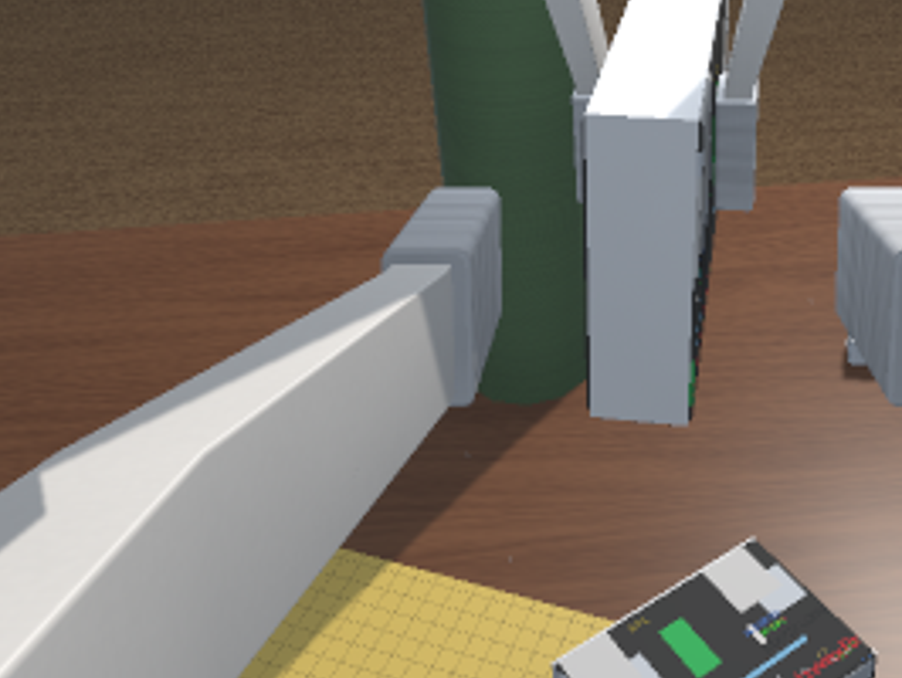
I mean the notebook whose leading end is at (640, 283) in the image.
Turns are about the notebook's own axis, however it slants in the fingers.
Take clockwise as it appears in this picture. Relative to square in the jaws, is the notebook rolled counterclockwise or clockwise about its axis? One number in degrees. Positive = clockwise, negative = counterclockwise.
2

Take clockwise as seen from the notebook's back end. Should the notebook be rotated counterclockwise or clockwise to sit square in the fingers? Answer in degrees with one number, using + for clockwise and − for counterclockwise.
2

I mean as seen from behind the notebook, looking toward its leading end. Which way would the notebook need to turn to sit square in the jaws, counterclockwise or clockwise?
clockwise

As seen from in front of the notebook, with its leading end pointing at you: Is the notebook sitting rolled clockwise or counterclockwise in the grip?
clockwise
